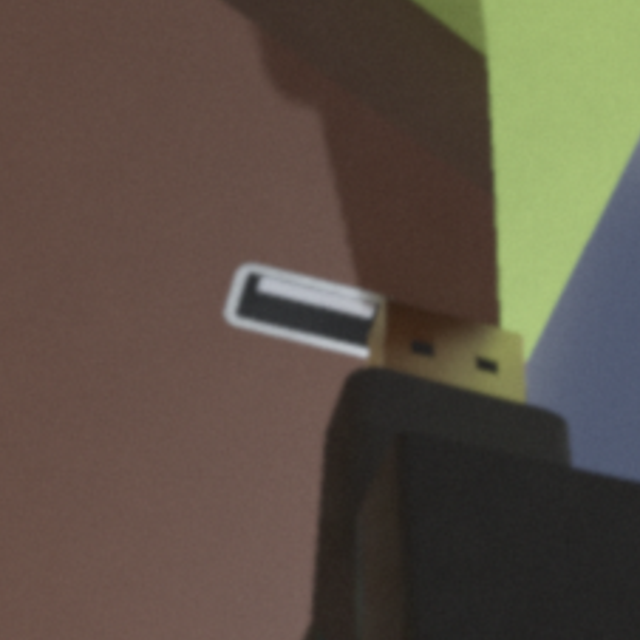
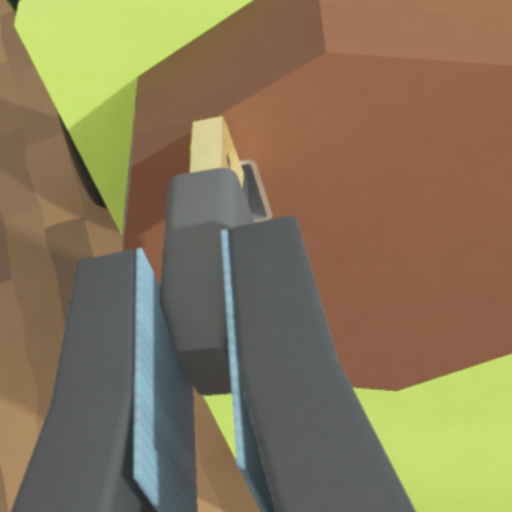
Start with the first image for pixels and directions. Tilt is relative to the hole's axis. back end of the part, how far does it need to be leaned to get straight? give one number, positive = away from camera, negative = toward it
+3°
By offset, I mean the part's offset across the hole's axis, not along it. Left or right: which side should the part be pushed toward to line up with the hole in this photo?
left
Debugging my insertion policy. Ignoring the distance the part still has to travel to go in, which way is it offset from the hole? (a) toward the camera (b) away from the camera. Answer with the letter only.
b
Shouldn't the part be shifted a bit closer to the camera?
Yes
